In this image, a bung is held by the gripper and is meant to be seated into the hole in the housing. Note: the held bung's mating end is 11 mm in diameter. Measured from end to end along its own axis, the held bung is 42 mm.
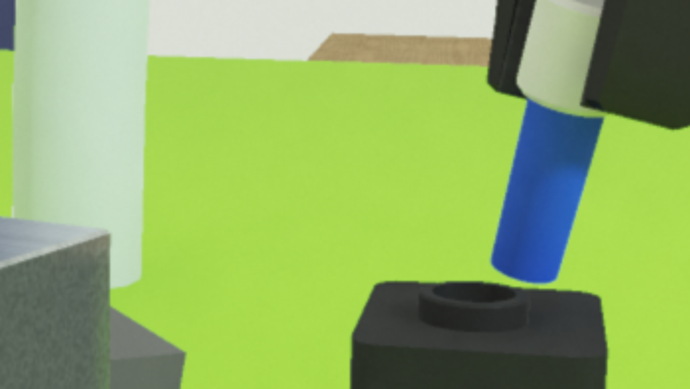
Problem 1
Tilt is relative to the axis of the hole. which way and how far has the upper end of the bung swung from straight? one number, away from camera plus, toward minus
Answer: -11°

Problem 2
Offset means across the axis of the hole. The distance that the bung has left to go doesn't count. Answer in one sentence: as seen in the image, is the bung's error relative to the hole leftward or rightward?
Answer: Its error is rightward.

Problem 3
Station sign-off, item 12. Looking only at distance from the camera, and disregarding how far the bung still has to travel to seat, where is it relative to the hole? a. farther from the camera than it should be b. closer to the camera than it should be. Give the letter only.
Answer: a

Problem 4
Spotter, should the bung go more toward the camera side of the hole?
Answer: Yes

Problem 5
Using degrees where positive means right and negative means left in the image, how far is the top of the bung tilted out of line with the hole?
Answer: 11°

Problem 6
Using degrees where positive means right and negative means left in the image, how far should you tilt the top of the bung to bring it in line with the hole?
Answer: -11°
